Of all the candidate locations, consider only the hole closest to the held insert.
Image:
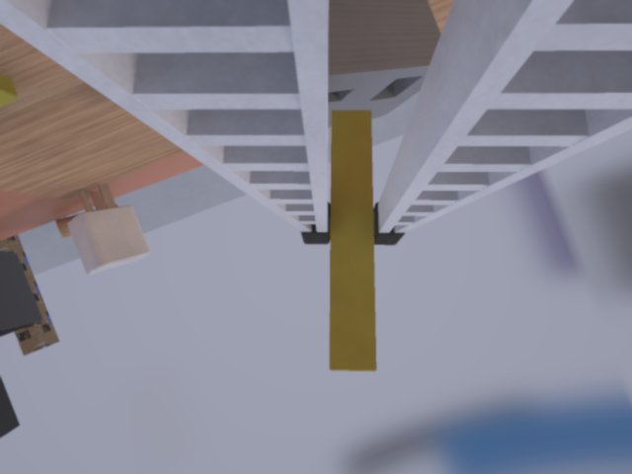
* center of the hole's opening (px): (331, 97)
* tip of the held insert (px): (350, 114)
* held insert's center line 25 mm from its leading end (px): (351, 180)
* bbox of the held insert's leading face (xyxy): [332, 109, 369, 118]
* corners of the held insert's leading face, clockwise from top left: (332, 109), (369, 109), (368, 118), (332, 118)
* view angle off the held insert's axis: 59 deg
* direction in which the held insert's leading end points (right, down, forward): [0.02, -0.97, 0.23]
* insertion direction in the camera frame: [-0.37, -0.93, 0.00]
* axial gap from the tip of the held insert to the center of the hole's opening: 10.4 mm
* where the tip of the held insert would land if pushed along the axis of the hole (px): (339, 87)
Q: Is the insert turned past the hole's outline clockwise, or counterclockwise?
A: counterclockwise
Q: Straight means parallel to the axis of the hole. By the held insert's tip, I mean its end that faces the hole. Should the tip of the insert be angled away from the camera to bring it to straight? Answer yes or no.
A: no
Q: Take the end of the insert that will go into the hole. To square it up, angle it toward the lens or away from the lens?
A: Toward the lens
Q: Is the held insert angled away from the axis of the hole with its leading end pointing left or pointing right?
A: right
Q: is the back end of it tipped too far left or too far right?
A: left
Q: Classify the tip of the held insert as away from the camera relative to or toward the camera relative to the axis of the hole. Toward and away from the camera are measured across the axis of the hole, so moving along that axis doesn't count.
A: toward
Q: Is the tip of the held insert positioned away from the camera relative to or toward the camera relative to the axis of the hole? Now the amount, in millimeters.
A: toward, 6.5 mm
